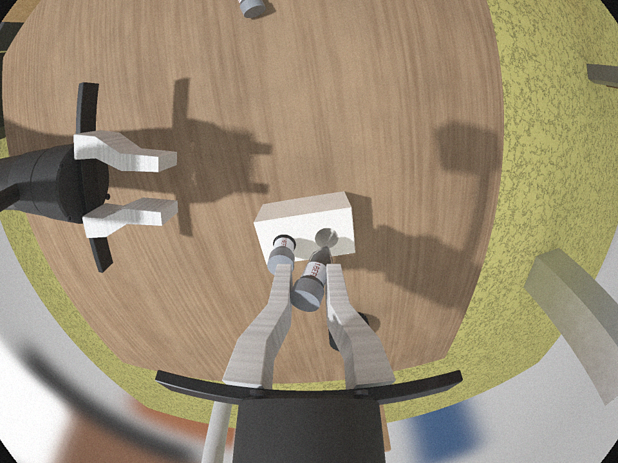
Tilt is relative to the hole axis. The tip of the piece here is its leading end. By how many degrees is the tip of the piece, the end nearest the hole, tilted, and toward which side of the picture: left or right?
19° to the right

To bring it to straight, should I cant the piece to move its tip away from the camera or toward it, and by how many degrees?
Tip away from the camera, 4°

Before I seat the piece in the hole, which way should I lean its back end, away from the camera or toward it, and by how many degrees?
Toward the camera, by 4 degrees.

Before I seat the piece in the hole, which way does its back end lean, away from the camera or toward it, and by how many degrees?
Away from the camera, by 4 degrees.
